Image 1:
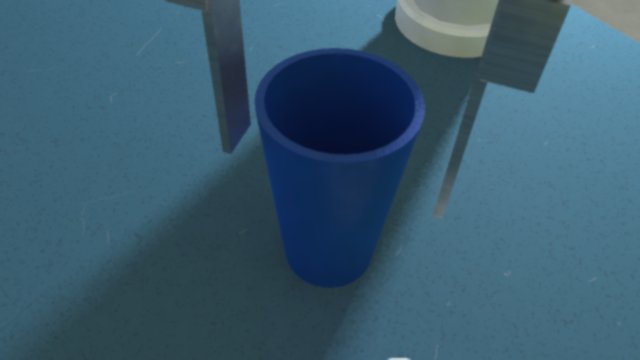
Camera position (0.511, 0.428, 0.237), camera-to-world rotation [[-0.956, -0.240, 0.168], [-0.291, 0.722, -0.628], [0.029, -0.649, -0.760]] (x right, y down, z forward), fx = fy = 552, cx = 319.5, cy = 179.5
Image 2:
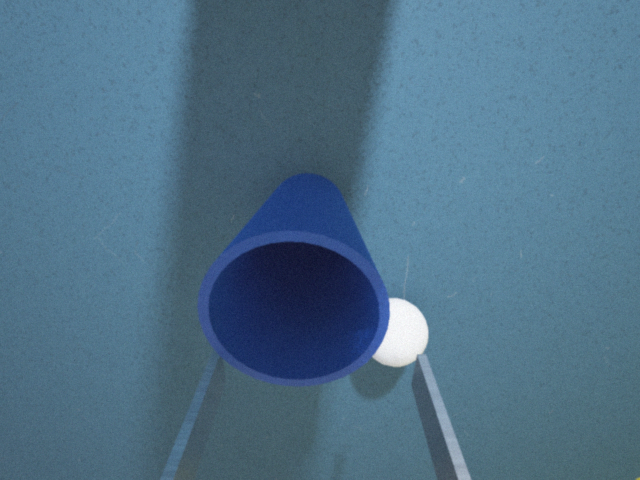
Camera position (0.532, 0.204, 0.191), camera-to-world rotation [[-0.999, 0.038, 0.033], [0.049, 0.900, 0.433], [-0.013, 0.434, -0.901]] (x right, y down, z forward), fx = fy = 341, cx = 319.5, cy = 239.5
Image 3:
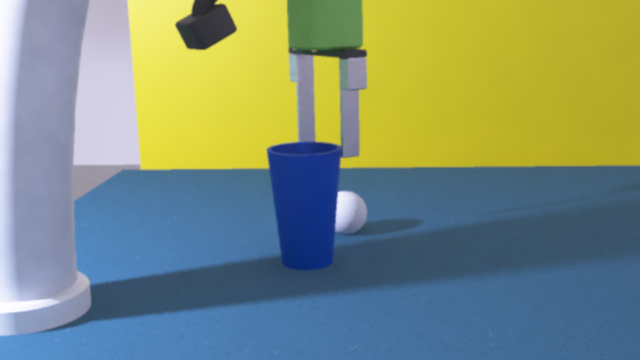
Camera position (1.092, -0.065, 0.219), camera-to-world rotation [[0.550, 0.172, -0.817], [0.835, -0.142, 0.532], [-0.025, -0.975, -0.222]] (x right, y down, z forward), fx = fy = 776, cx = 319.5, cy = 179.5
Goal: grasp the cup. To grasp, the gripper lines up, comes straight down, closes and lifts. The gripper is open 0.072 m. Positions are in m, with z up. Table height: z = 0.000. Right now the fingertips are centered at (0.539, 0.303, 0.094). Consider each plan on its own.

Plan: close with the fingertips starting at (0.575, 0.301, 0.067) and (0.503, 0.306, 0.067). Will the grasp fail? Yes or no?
Yes

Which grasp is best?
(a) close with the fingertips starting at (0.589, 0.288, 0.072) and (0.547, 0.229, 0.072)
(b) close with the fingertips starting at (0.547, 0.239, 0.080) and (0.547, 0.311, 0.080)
(b)

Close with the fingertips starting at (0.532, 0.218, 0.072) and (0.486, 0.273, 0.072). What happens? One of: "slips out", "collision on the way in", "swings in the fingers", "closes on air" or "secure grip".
closes on air

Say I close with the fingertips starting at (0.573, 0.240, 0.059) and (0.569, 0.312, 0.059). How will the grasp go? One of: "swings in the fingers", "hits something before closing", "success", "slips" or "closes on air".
slips

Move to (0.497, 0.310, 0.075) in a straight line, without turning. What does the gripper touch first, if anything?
The cup

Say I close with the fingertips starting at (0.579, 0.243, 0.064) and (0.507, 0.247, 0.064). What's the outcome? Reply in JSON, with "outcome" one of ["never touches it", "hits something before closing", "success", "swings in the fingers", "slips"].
{"outcome": "slips"}

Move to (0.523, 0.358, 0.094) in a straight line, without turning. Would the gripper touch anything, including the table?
No.

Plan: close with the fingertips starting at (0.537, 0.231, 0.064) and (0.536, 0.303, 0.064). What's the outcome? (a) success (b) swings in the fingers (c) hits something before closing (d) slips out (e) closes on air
c

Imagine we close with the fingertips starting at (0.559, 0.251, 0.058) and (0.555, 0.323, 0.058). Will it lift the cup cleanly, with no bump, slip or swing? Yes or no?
No

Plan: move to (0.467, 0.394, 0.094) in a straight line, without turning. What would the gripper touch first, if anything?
Nothing
